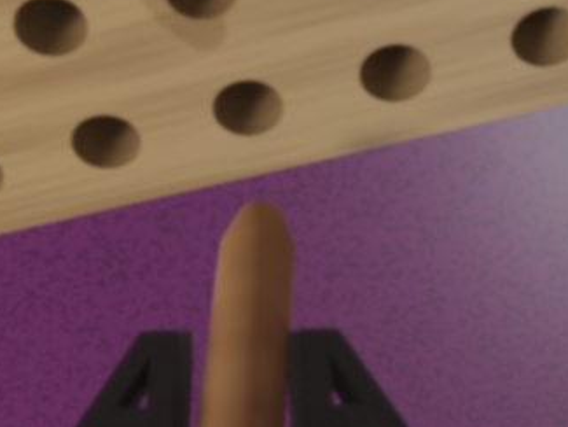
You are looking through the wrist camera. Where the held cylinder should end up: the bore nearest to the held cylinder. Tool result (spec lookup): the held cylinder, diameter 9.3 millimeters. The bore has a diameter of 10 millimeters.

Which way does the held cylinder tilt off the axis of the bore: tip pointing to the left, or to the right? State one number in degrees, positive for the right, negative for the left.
4

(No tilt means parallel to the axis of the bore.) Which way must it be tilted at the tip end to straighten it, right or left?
left

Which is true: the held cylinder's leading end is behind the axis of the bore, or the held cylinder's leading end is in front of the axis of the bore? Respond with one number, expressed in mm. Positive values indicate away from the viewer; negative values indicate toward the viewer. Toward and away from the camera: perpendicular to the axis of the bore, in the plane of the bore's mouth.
2.9
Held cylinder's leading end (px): (260, 217)
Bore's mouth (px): (248, 108)
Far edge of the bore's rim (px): (248, 136)
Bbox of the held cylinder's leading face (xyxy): [238, 200, 282, 233]
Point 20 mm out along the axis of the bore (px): (247, 212)
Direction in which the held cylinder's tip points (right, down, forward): [0.06, -0.50, 0.86]
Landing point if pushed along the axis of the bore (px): (260, 124)
